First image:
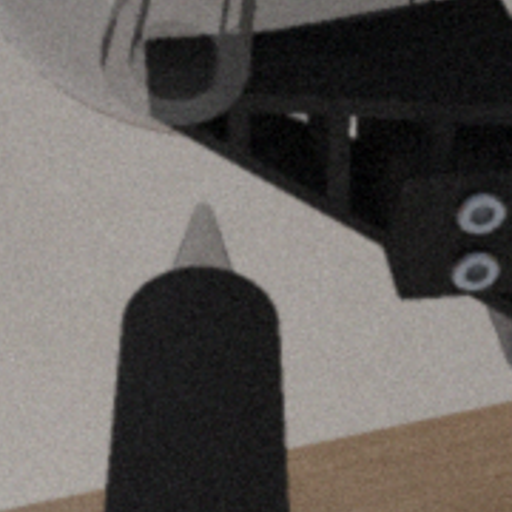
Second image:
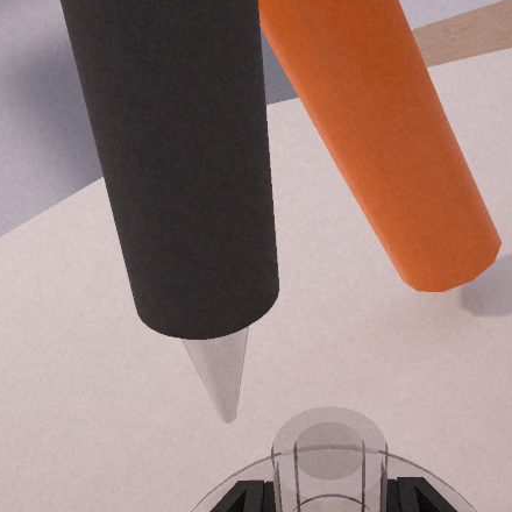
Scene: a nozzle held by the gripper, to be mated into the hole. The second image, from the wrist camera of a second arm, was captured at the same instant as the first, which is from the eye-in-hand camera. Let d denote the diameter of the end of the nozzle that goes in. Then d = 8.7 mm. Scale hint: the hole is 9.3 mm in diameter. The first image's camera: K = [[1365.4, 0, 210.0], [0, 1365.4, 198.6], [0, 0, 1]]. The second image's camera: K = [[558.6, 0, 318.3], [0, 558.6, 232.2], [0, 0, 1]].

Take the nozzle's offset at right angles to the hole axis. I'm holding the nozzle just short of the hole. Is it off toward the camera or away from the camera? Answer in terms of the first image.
It's off away from the camera.
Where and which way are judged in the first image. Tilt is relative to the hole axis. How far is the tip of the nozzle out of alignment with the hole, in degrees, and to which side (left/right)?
4 degrees, left
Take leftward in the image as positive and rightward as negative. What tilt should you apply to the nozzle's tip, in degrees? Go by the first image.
-4°
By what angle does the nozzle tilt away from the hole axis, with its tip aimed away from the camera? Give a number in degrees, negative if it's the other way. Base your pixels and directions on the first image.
1
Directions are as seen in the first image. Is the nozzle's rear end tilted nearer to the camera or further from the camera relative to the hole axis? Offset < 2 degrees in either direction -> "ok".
ok
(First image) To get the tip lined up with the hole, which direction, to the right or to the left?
left
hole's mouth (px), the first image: (174,61)
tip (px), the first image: (203,209)
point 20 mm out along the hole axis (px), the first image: (153,172)
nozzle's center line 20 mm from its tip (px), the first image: (200,341)
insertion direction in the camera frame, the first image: [0.07, -0.57, 0.82]
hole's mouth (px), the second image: (329,449)
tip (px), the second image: (228,417)
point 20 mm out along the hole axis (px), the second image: (326,322)
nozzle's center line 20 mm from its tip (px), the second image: (206,276)
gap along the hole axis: 9.2 mm
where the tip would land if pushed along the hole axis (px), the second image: (236,472)
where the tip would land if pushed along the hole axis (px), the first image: (210,158)
